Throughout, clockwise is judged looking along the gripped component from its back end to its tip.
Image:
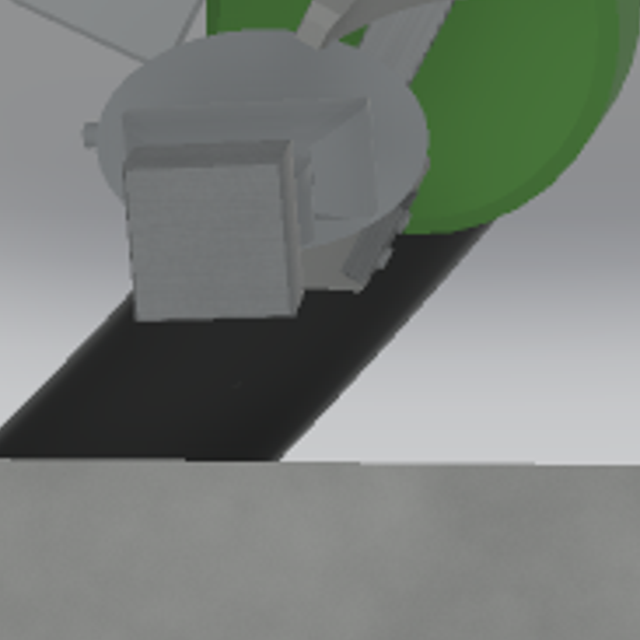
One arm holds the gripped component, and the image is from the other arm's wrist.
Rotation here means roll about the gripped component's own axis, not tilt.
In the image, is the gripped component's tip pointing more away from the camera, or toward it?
Toward
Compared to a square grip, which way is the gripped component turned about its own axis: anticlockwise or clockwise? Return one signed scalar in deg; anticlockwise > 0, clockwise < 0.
-31
